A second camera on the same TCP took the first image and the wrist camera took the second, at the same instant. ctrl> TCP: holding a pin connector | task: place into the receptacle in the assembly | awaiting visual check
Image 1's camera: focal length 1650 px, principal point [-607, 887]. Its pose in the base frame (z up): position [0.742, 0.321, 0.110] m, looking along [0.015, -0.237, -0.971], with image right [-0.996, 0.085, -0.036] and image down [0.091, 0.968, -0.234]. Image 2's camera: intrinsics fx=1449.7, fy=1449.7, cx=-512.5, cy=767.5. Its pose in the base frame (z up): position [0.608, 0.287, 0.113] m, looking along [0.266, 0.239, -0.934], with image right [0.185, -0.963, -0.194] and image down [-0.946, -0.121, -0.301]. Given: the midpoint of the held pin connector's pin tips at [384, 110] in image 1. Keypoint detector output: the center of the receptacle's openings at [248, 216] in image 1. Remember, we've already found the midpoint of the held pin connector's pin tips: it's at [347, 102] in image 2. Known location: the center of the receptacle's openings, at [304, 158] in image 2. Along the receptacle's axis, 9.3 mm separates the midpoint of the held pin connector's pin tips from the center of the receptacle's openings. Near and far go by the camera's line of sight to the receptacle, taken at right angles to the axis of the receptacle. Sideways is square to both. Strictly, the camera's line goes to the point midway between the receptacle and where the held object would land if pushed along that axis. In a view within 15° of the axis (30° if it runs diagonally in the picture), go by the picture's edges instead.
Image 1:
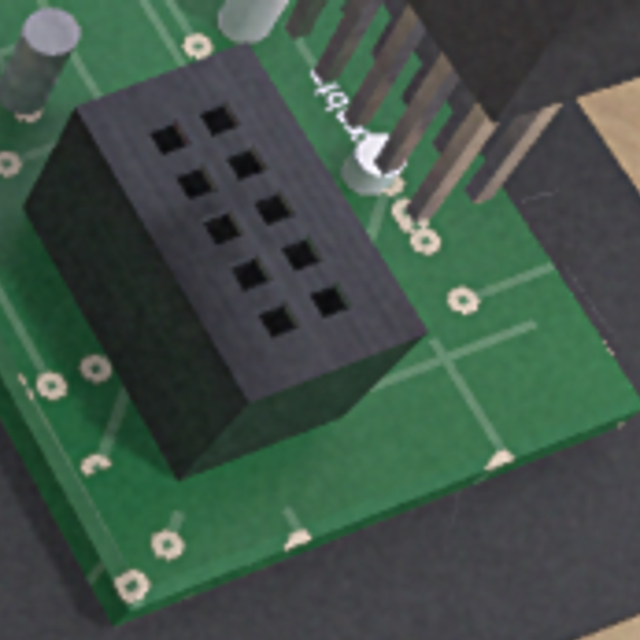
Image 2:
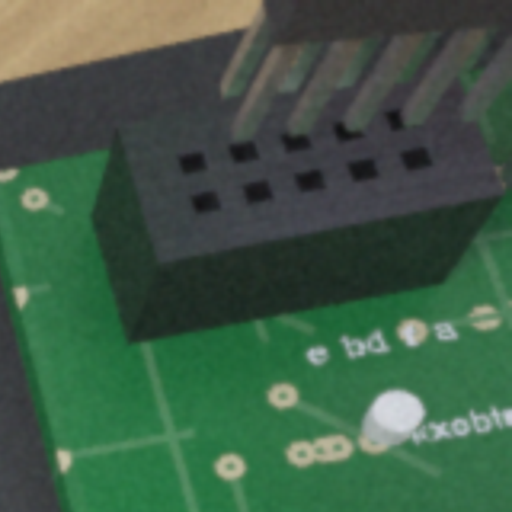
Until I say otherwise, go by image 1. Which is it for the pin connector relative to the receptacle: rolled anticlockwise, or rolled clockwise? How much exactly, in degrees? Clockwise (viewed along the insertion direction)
clockwise, 4°
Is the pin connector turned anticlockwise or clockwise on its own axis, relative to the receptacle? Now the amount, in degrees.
clockwise, 4°
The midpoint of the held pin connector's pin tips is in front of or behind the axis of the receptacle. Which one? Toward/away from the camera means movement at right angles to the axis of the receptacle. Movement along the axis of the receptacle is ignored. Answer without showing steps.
behind
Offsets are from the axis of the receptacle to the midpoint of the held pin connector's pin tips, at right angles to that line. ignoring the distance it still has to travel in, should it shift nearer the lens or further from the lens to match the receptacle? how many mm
nearer the lens, 2 mm
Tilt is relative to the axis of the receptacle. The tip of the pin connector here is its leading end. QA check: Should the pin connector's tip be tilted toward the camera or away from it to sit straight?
The tip should be tilted 3° away from the camera.
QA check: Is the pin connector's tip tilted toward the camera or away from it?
The tip is tilted 3° toward the camera.
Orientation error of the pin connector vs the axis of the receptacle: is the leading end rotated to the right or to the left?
right
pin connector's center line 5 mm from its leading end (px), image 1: [429, 39]
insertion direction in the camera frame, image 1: [0.04, 0.23, 0.97]
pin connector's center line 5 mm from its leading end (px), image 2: [386, 39]
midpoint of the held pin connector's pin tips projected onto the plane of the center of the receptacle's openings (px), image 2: [300, 198]
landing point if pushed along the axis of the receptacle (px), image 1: [303, 213]
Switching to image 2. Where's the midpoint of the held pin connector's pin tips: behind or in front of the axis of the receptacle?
in front
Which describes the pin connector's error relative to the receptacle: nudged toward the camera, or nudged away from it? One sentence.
It's nudged toward the camera.
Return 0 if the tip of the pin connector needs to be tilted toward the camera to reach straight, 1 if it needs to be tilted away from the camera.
1
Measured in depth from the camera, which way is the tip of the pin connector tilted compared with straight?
Toward the camera
